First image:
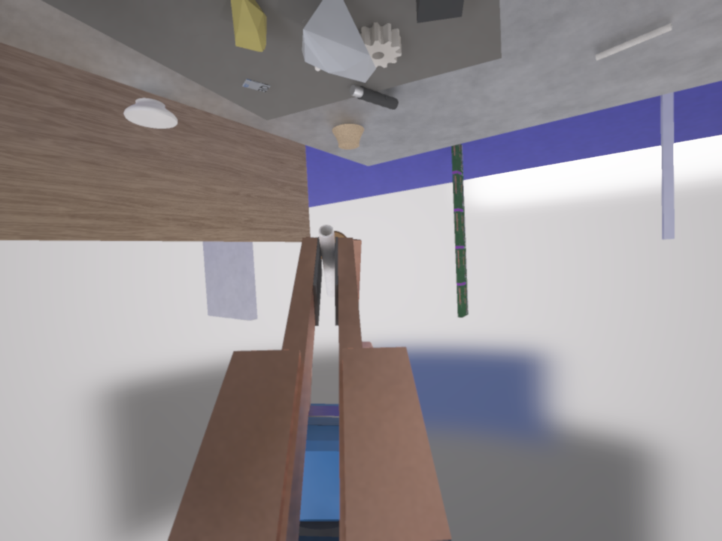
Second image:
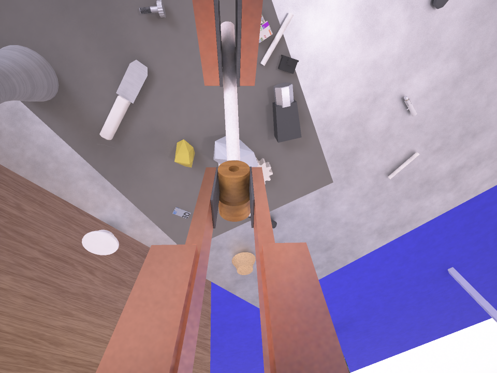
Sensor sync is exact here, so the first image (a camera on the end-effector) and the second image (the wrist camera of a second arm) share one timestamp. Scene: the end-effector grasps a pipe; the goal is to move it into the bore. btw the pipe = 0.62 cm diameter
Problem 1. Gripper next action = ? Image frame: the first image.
Swing the pipe's rear end 34° toward the bottom of the picture, pivoting on its tip. Move the pipe 23.9 mm toward the top of the picture. Then slide it straight in.
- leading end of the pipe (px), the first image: (332, 292)
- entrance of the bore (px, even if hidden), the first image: (333, 248)
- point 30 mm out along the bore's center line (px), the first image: (331, 250)
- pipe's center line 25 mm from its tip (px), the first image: (330, 271)
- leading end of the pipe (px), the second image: (233, 160)
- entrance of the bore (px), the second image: (233, 168)
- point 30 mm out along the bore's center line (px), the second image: (232, 120)
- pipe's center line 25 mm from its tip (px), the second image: (231, 105)
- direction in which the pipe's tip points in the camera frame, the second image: [0.04, 1.00, 0.08]
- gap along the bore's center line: 20.3 mm
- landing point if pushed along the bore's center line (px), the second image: (234, 193)
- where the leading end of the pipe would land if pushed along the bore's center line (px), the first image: (332, 286)
